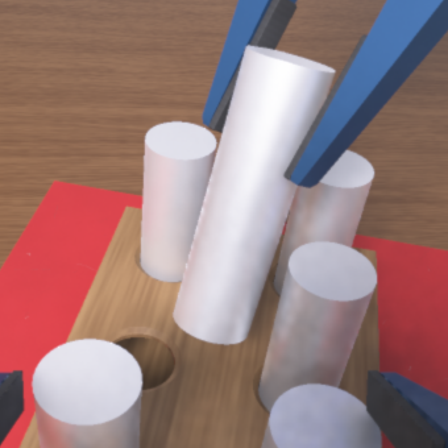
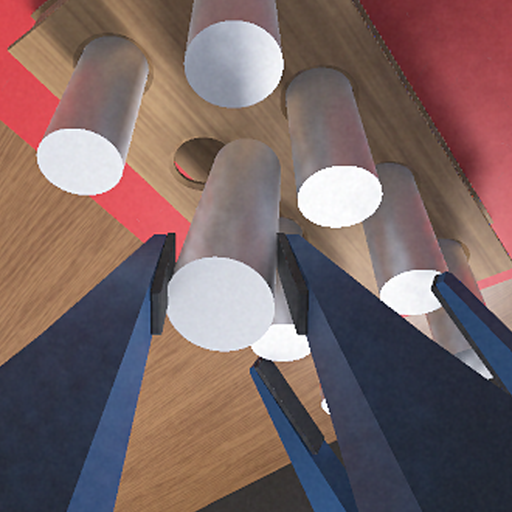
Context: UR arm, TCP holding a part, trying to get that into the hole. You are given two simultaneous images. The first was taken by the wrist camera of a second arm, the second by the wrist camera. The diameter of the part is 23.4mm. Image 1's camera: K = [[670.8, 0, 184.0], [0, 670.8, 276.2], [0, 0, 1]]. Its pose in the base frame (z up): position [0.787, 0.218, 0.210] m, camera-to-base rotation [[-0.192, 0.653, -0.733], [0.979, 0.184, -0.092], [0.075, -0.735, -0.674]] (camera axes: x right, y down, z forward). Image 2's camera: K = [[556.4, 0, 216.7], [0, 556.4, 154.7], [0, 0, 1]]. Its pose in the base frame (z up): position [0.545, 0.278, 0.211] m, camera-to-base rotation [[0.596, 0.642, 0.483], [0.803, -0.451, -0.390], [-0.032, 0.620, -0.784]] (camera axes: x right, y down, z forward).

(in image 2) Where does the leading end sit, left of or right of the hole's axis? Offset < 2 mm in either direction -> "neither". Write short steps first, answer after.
Leading end at (246, 170), hole at (203, 164)
Gap along the axis ≈ 20.5 mm
Pushed straight in, it lands at (246, 135)
Its miss has a component of 41.3 px right
Scale that way ≈ 2.63 px/mm
Offset = 41.3 / 2.63 = 15.7 mm
Final answer: Right
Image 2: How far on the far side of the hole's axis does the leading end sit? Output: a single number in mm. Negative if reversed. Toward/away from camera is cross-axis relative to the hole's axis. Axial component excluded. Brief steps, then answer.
Image 2: leading end at (246, 170), hole at (203, 164)
Image 1: leading end at (210, 322), hole at (138, 357)
Let g be the gap along the axis, d the offset away from image 2's camera, and s the offset to the right in image 2
s ≈ 15.7 mm
In image 2 it looks 1.1 mm out along the axis: 0.63 g + 0.77 d - 0.04 s = 1.1
In image 1 it looks 11.3 mm out along the axis: 0.65 g - 0.49 d - 0.58 s = 11.3
Solving: g = 20.5 mm, d = -14.5 mm
Final answer: -14.5
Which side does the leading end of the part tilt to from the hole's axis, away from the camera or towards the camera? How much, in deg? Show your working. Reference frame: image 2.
If it were straight, the part would be seen about 40° from end-on
It's seen about 22° from end-on
Its tail end leans 40 - 22 = 18° towards the camera, so its leading end points away from the camera
Final answer: 18 deg away
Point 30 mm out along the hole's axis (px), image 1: (141, 290)
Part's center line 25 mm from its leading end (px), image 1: (233, 248)
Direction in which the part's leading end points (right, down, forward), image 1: [-0.24, 0.88, 0.42]
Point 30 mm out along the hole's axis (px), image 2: (199, 219)
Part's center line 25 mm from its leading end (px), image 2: (240, 201)
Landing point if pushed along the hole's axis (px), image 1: (204, 366)
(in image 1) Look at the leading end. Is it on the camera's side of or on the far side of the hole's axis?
Camera's side
